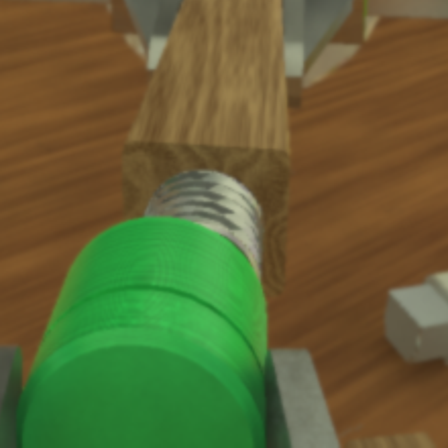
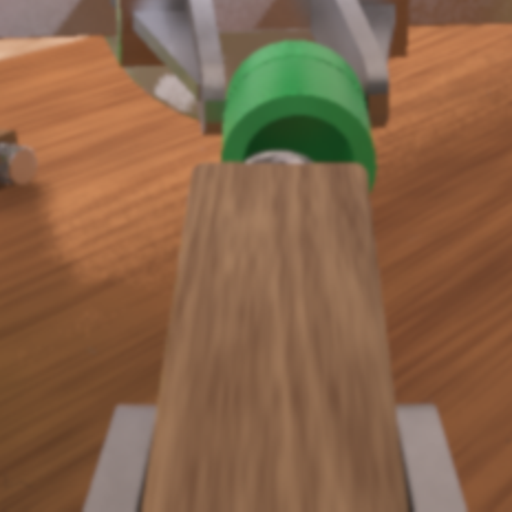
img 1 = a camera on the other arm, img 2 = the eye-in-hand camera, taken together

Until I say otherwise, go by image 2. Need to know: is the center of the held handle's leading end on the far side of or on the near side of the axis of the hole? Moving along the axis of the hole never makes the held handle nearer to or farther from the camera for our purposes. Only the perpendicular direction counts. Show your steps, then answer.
Image 2: tip at [278, 203], hole at [298, 167]
Image 1: tip at [195, 281], hole at [163, 312]
Let g be the gap along the axis, d the offset away from image 2's camera, and s the offset to the right in image 2
s ≈ -3.0 mm
In image 2 it looks 4.7 mm out along the axis: 0.43 g + 0.9 d + 0.02 s = 4.7
In image 1 it looks 4.2 mm out along the axis: 0.5 g - 0.86 d - 0.09 s = 4.2
Solving: g = 9.3 mm, d = 0.8 mm
=> Far side
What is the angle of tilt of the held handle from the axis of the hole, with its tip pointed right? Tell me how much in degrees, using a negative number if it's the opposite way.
+1
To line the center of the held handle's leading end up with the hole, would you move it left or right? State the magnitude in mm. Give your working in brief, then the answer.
Tip at [278, 203], hole at [298, 167]
Gap along the axis ≈ 9.3 mm
Pushed straight in, it lands at [278, 173]
Its miss has a component of 20.6 px left
Scale that way ≈ 6.9 px/mm
Offset = 20.6 / 6.9 = 3.0 mm
=> Right, 3.0 mm
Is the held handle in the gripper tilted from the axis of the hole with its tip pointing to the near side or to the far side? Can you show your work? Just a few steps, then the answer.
Tip at [278, 203]
50 mm back along its center line: [276, 402]
If it were straight, that would be at [285, 448]
The difference has a component of 43.9 px to the near side
At about 8.93 px/mm, that's 43.9 / 8.93 = 4.9 mm
Its rear end leans asin(4.9 / 50) = 6° that way, so its tip points to the far side
=> Far side
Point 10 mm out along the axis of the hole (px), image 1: [171, 269]
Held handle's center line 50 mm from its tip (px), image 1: [221, 107]
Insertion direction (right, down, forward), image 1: [-0.10, 0.19, -0.98]
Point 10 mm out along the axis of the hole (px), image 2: [300, 199]
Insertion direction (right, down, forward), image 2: [-0.04, -0.28, 0.96]
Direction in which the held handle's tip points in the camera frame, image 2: [-0.03, -0.19, 0.98]
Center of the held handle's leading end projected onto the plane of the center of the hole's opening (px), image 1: [189, 322]
